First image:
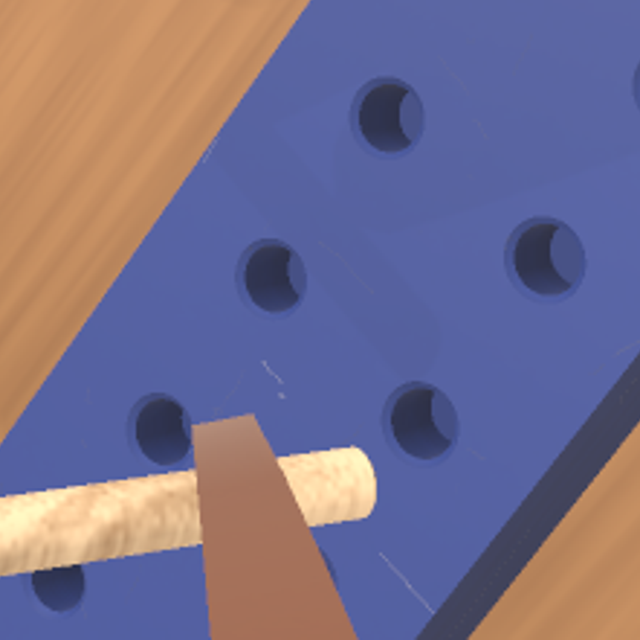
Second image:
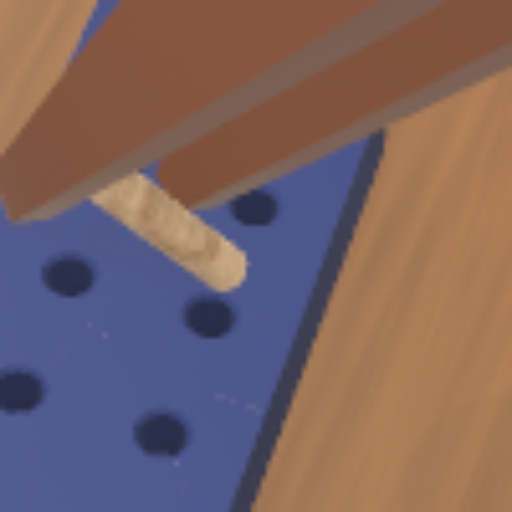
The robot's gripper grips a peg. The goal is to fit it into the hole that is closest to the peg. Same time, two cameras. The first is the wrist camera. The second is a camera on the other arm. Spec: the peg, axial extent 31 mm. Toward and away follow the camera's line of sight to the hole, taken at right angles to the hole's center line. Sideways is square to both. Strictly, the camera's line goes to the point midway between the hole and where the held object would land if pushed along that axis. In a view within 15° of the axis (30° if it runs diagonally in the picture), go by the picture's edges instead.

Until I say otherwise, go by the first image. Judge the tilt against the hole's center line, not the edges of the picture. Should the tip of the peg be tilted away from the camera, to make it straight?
Yes
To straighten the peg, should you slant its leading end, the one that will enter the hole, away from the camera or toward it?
away
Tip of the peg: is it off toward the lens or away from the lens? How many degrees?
Toward the lens, 32°
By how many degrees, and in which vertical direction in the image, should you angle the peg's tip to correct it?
9° up
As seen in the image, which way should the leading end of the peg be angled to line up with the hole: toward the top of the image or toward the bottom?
top
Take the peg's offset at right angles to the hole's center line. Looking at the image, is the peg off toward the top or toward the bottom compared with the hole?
It's off toward the bottom of the image.
